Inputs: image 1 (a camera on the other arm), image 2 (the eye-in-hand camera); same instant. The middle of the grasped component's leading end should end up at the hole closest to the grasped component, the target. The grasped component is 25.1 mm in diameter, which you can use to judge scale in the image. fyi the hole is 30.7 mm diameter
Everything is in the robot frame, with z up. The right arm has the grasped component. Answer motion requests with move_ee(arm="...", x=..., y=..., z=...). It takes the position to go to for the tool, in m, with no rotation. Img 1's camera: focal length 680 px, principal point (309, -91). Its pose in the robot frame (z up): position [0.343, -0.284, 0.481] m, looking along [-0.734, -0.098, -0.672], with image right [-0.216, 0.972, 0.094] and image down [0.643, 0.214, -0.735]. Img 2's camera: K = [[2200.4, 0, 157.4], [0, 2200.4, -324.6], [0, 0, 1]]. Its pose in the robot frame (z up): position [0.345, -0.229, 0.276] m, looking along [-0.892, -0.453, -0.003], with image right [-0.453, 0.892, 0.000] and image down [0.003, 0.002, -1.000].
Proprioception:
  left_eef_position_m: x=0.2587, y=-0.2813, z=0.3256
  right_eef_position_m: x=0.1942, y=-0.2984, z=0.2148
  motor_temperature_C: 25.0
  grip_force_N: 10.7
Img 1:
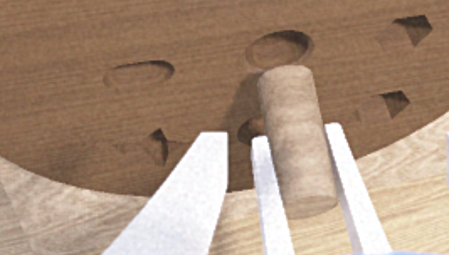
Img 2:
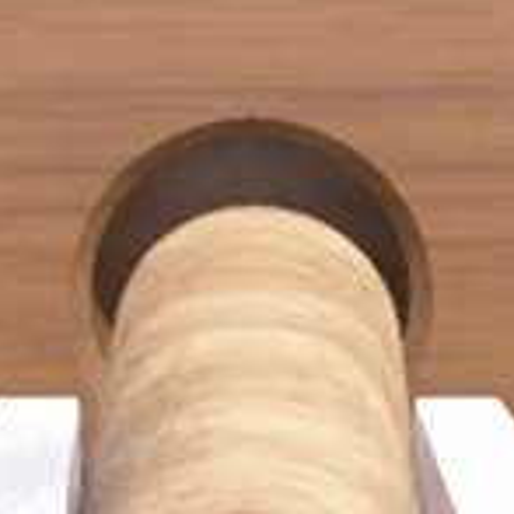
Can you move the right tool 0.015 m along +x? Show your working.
Now at x=0.1942, y=-0.2984, z=0.2148
Move by x=0.0150, y=0.0000, z=0.0000
x: 0.1942 + 0.0150 = 0.2092
y: -0.2984 + 0.0000 = -0.2984
z: 0.2148 + 0.0000 = 0.2148
So: move_ee(arm="right", x=0.2092, y=-0.2984, z=0.2148)
